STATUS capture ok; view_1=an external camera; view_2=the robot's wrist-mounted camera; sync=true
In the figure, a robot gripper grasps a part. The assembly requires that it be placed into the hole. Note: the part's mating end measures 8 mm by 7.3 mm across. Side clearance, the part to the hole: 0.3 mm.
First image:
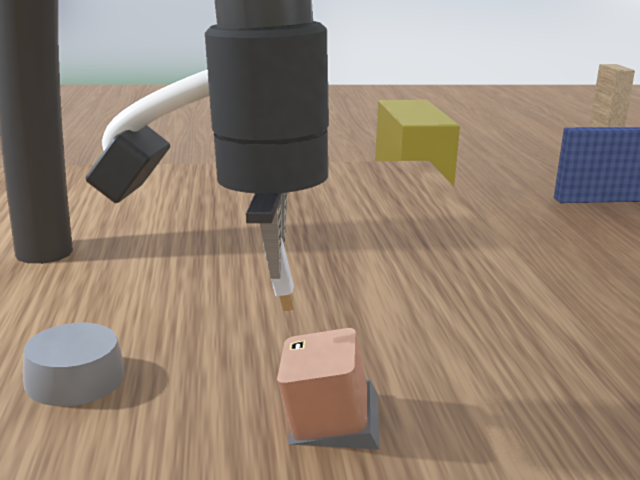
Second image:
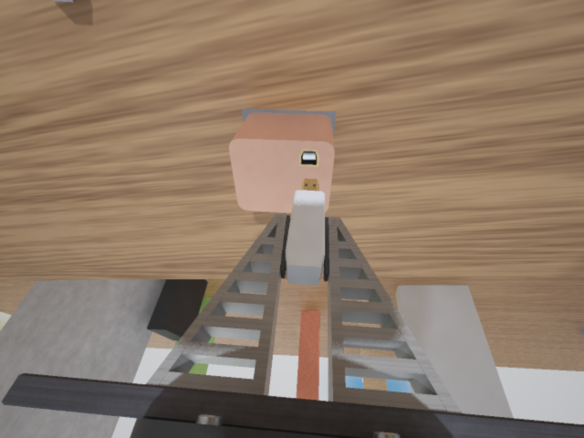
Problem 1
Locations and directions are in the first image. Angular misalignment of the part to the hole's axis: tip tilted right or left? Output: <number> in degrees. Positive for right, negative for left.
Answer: 0
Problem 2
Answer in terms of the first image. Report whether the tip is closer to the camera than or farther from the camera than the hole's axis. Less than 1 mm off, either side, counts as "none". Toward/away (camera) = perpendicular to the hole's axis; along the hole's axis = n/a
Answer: Farther
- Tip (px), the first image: [289, 308]
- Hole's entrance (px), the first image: [297, 345]
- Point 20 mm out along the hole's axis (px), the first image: [290, 318]
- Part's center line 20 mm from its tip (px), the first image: [281, 280]
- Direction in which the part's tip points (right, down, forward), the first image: [0.21, 0.91, 0.37]
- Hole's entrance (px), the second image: [309, 158]
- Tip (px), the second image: [310, 185]
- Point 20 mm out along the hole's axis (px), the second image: [307, 177]
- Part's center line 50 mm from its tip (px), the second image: [303, 273]
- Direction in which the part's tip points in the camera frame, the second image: [0.10, -0.64, 0.77]
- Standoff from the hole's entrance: 26.5 mm
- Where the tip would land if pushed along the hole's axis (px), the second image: [311, 158]
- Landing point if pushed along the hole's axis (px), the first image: [297, 344]
